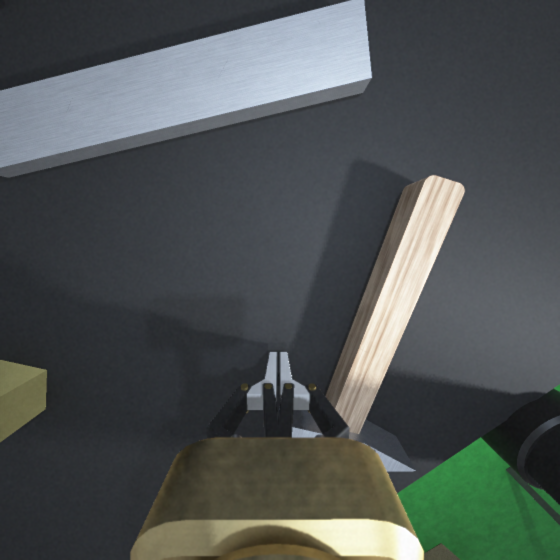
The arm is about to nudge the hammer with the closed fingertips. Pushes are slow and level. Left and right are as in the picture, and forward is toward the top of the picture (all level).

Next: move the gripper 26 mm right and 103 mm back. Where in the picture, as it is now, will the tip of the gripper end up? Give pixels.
[305, 455]

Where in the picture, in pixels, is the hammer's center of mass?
[335, 424]

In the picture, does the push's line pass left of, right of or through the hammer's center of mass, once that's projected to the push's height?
Left of it

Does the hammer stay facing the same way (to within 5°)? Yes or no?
No

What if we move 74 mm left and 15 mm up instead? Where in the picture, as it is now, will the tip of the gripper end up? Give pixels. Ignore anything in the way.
[183, 369]

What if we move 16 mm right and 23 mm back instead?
[297, 381]

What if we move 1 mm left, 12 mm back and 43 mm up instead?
[276, 413]
